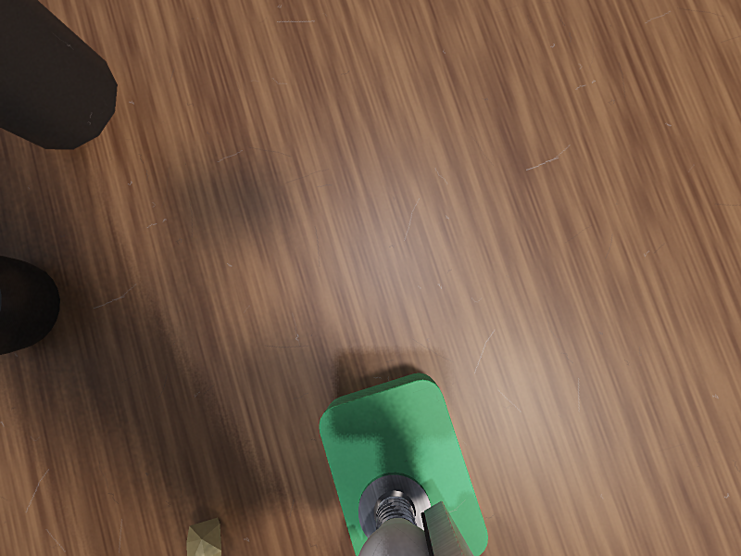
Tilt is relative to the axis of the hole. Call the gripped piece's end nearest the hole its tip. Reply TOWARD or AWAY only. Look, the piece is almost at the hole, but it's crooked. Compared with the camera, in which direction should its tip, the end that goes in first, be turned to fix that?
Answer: AWAY
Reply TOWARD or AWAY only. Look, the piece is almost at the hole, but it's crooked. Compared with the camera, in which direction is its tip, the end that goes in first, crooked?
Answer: TOWARD
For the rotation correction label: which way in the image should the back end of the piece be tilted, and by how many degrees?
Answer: Left, 2.5°
